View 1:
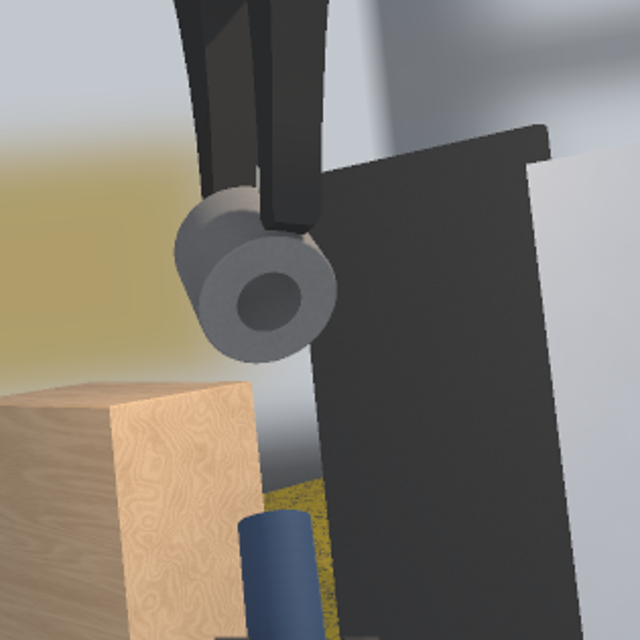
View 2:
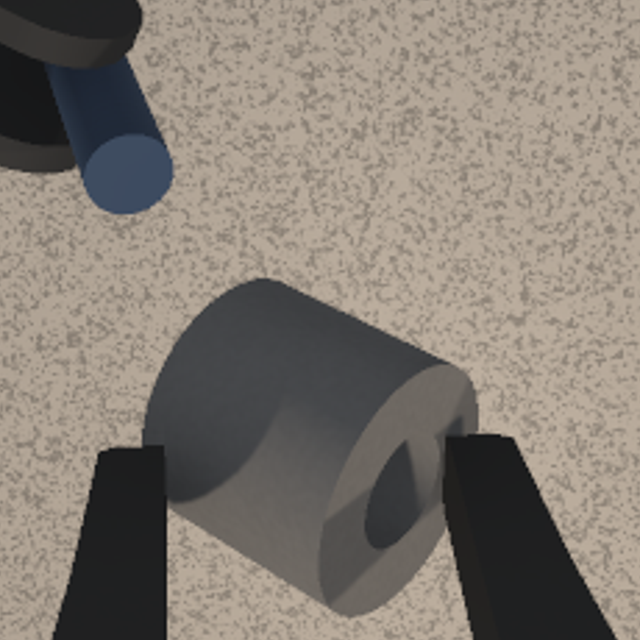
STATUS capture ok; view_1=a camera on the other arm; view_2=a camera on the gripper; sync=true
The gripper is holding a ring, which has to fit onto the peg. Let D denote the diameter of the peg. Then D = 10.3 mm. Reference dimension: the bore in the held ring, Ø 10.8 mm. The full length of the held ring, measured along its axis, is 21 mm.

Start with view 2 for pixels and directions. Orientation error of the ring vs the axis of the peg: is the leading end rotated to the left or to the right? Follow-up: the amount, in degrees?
left, 32°

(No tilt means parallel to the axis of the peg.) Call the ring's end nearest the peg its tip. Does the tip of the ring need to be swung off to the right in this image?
Yes.

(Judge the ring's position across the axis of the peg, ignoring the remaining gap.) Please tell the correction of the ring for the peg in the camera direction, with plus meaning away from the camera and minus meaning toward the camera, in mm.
-4.4 mm

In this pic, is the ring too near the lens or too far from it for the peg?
Too far
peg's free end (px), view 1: (274, 521)
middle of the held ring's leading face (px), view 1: (269, 302)
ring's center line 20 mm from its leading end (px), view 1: (239, 248)
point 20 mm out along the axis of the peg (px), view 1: (260, 387)
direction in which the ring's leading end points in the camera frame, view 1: [0.29, 0.40, -0.87]
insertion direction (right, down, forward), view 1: [0.12, 0.84, -0.53]
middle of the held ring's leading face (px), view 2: (225, 393)
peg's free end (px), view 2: (129, 175)
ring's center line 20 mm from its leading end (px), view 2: (396, 487)
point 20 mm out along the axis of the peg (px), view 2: (166, 270)
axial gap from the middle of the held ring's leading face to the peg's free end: 35.9 mm
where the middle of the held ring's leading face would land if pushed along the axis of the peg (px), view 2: (150, 202)
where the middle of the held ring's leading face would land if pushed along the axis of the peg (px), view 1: (294, 525)

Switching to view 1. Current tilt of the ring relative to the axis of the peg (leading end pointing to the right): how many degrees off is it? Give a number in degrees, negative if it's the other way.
12

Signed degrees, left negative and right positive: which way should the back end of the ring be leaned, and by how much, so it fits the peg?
+12°
